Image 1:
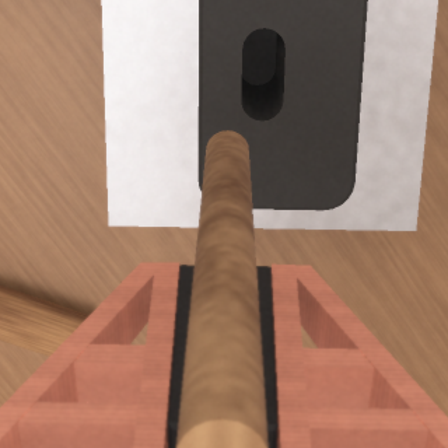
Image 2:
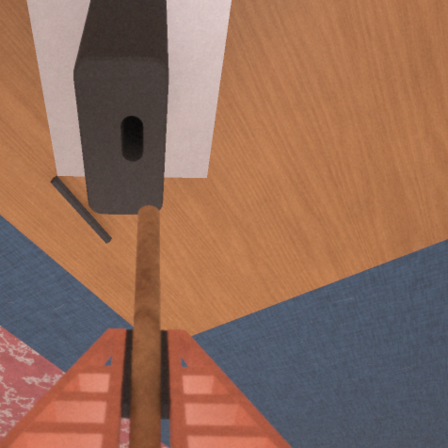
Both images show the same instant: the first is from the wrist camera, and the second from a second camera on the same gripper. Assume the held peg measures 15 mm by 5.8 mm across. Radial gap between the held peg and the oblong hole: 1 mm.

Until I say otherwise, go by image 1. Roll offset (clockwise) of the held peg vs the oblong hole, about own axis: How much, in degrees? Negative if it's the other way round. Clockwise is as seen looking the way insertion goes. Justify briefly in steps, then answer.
Across its tip, its midline runs from x=205, y=184 to x=248, y=184
Matched to the oblong hole, that would run from x=205, y=184 to x=248, y=184
So it's rolled about 0°
Answer: 0

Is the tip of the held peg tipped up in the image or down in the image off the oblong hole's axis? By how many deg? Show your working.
Tip at x=226, y=184
50 mm back along its center line: x=224, y=341
If it were straight, that would be at x=224, y=341
The difference has a component of 0.0 px up in the image
At about 10.11 px/mm, that's 0.0 / 10.11 = 0.0 mm
Its rear end leans asin(0.0 / 50) = 0° that way
Answer: 0°

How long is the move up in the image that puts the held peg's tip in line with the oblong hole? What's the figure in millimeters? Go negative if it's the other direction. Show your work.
Tip at x=226, y=184, oblong hole at x=263, y=75
Gap along the axis ≈ 53.4 mm
Pushed straight in, it lands at x=228, y=104
Its miss has a component of 28.9 px down in the image
Scale that way ≈ 5.37 px/mm
Offset = 28.9 / 5.37 = 5.4 mm
Answer: 5.4

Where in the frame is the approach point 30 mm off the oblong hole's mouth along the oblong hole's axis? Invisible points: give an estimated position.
x=268, y=109

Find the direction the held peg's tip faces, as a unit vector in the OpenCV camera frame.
[0.02, -0.38, 0.93]

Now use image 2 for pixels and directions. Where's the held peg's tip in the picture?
x=148, y=227

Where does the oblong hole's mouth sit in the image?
x=132, y=139

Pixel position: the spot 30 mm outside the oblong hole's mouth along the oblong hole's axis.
x=129, y=191

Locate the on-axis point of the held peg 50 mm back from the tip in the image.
x=145, y=388

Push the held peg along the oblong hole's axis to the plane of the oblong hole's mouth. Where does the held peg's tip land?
x=150, y=124

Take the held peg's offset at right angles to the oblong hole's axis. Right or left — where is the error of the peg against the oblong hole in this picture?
Right

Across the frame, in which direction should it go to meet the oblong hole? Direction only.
left
